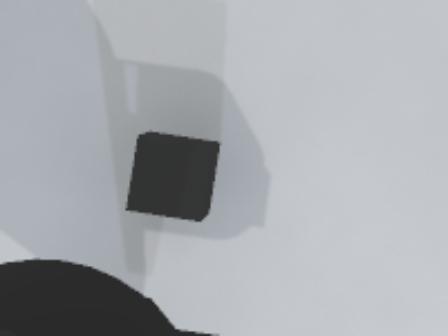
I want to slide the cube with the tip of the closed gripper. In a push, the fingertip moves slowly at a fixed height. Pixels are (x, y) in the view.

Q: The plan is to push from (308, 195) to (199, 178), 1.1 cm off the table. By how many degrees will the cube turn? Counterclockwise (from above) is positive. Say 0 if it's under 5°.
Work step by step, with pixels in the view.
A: In the view, it goes mostly left.
The center of mass is at (174, 175).
The push's line passes through the center of mass.
Pushing left, through the center of mass, slides it with almost no turn.
Answer: 0
